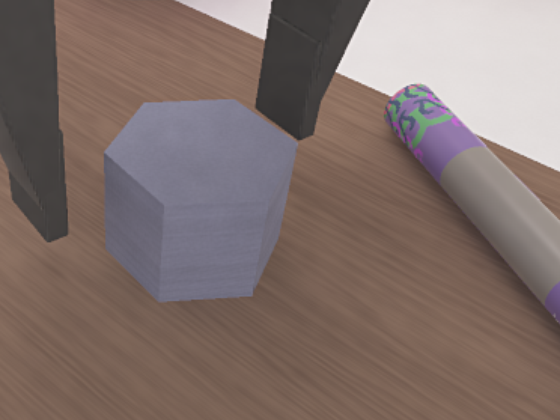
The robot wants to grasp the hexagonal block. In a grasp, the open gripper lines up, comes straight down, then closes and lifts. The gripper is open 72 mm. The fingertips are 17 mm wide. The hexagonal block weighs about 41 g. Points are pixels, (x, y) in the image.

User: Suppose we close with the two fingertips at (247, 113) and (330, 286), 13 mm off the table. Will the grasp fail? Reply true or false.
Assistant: true
